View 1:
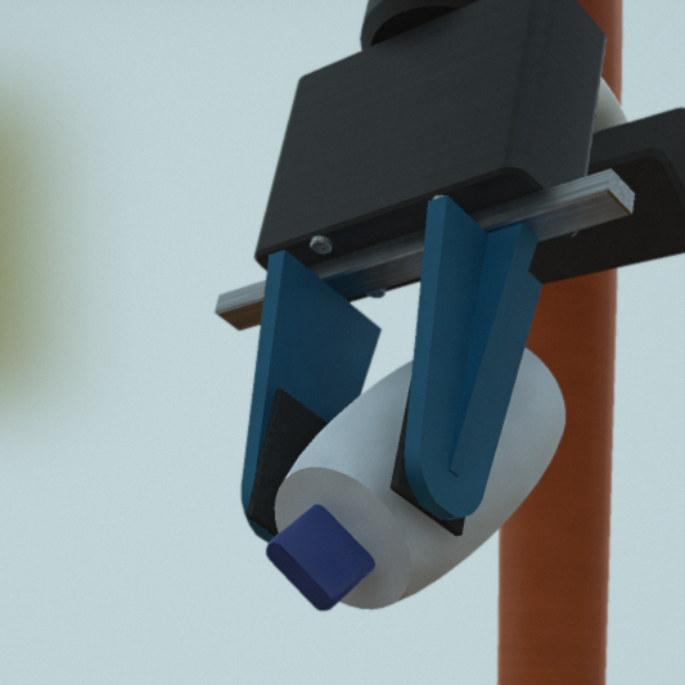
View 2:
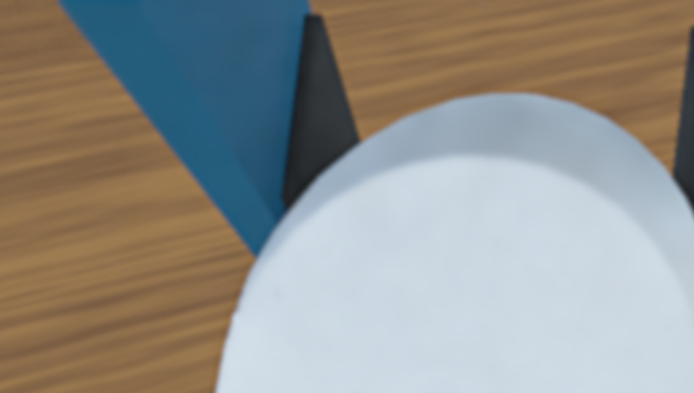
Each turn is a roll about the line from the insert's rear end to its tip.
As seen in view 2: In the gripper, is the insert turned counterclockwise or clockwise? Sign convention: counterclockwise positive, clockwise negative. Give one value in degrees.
-27.5

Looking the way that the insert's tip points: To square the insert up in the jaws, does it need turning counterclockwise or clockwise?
counterclockwise

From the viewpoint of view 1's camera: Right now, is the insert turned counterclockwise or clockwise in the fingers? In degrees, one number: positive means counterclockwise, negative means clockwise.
27.5
